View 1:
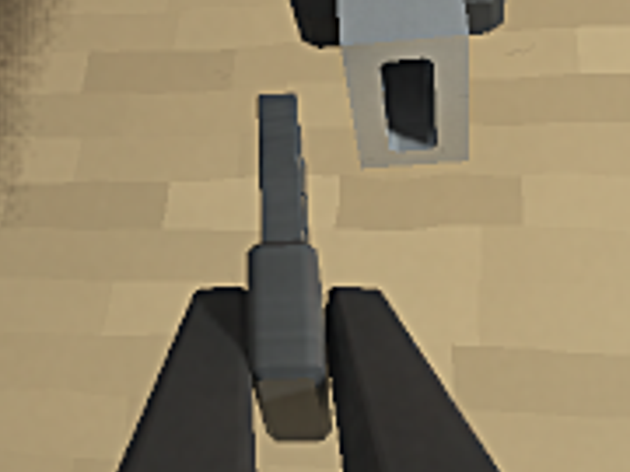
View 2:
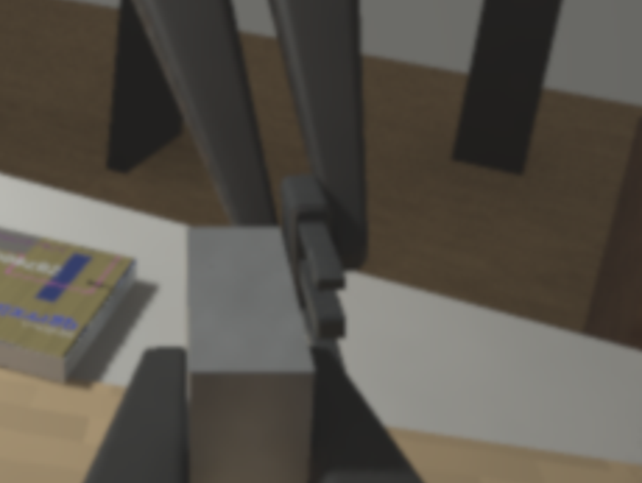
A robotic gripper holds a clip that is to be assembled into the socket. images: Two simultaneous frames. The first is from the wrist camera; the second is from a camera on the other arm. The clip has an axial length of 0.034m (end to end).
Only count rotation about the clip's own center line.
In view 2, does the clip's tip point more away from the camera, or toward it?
toward

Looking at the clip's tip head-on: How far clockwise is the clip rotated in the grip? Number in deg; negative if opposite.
7

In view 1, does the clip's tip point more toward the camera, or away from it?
away

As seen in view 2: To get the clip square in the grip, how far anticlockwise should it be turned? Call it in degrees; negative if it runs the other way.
7
